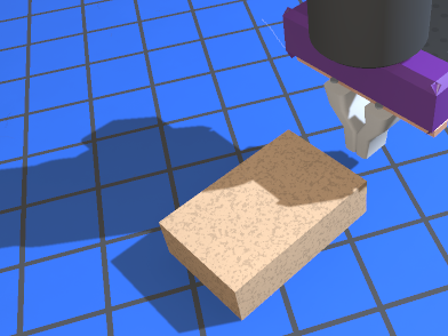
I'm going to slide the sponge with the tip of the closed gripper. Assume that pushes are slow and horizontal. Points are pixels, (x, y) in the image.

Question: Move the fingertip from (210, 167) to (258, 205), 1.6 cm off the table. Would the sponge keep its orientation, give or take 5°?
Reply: Yes.

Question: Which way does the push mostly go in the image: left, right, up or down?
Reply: right
